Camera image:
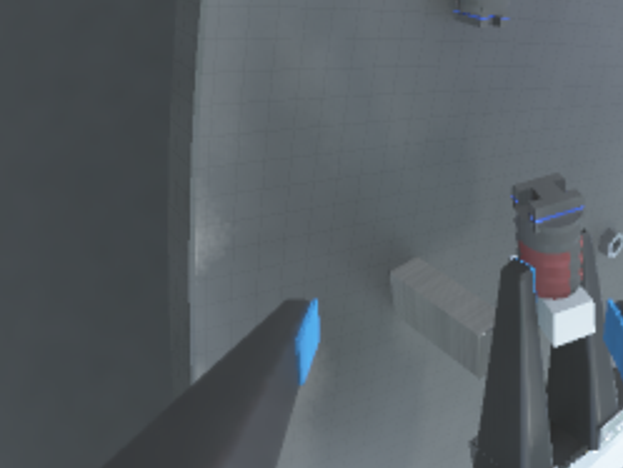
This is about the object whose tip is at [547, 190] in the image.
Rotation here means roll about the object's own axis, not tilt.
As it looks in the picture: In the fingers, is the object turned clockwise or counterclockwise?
clockwise
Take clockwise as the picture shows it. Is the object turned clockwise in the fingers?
yes
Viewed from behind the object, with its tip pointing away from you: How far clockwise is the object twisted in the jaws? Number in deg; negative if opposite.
-20
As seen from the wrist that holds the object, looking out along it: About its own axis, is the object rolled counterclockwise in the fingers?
yes
